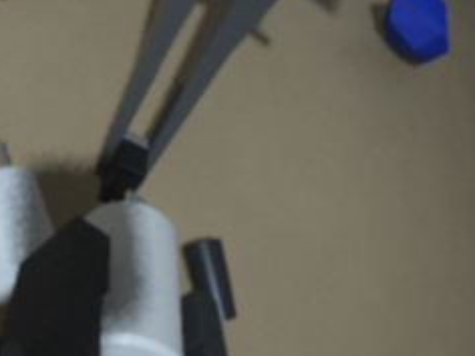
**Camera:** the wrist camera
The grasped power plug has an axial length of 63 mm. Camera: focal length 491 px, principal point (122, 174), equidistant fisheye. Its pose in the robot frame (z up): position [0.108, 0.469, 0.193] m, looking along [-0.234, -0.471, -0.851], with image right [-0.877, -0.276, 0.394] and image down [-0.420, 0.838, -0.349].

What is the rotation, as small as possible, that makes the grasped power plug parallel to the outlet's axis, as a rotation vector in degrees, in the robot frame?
[-3, 0, 0]
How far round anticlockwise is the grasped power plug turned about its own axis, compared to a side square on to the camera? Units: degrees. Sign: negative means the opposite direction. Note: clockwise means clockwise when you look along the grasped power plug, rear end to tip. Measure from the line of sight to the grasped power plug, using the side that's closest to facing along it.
-33.4
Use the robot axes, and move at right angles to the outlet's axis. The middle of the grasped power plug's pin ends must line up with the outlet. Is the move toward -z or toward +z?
-z
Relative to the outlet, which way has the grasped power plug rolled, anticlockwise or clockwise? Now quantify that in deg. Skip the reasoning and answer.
Clockwise, 7.3 deg
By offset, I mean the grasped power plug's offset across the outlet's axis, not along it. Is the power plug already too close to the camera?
Yes
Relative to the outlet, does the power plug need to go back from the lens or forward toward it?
Back from the lens, 3.9 mm.
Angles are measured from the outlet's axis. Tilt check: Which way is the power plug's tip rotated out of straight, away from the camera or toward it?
The tip is rotated 2.3° away from the camera.
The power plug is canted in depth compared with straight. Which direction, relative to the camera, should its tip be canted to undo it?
Toward the camera
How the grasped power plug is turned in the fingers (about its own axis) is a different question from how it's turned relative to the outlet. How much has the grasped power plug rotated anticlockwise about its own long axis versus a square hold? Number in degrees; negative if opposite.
+6.2
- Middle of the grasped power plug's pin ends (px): (123, 208)
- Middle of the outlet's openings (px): (121, 188)
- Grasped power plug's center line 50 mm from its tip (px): (115, 337)
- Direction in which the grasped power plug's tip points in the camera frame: [0.04, -0.55, 0.83]
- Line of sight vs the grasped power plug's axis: 37.4 deg
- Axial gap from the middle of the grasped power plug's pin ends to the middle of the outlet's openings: 15.1 mm
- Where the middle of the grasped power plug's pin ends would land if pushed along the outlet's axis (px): (126, 180)
